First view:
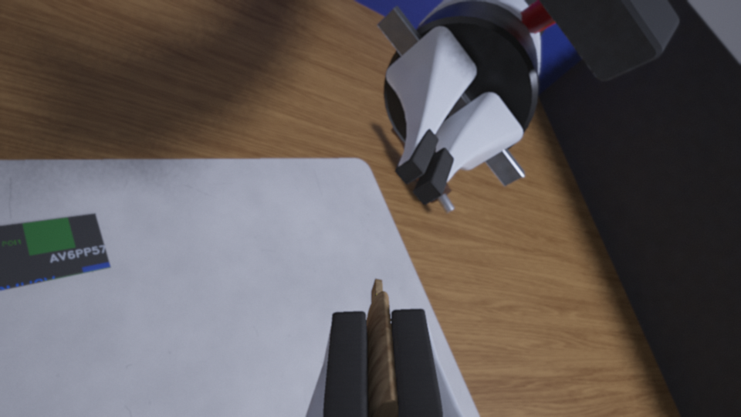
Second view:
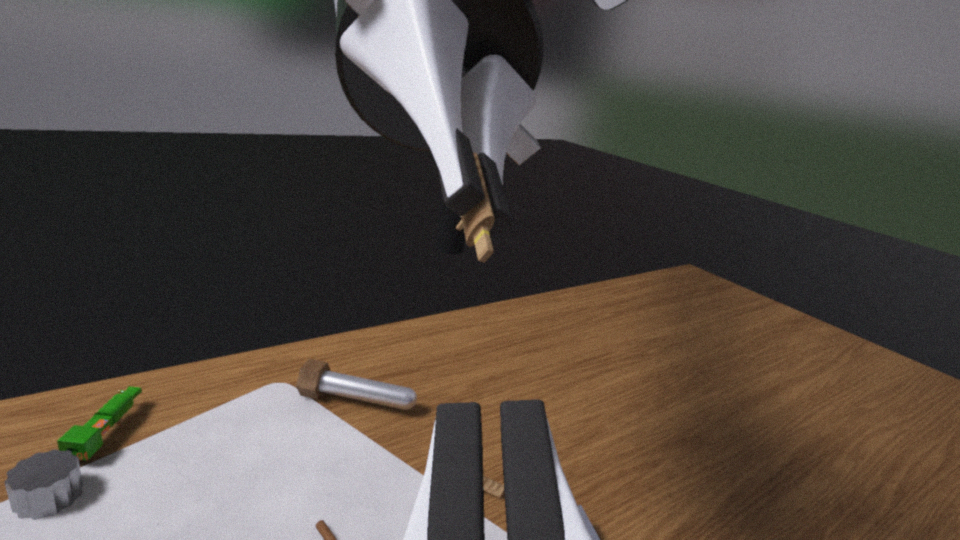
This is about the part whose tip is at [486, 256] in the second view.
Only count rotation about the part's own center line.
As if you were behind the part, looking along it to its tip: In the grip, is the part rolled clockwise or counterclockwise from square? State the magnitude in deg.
16.6° clockwise

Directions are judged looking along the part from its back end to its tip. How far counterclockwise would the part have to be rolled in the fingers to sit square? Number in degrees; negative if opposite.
16.6
